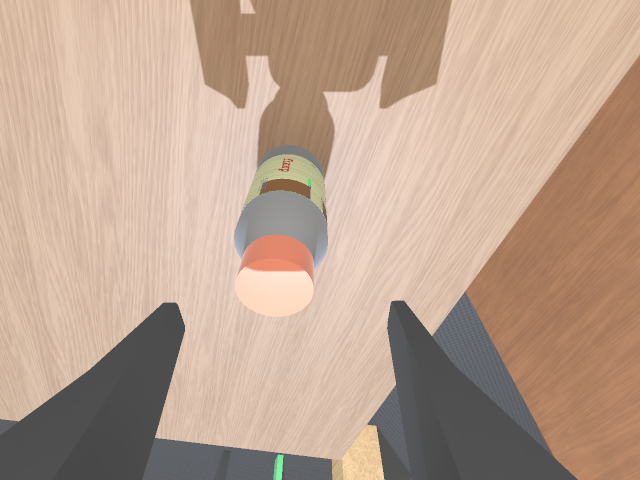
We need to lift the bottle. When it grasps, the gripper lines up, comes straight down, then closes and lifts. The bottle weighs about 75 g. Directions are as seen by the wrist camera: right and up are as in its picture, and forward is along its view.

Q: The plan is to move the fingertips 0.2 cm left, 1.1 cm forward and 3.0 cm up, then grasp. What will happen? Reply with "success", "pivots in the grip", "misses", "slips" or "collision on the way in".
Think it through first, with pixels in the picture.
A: Open fingertips: (187, 224) and (376, 223)
Their height above the table: 8.4 cm
Way in: clear.
The fingers overlap it by 1.2 cm from their tips.
They meet a corner or a slope.
That's too steep for friction to hold.
Answer: slips
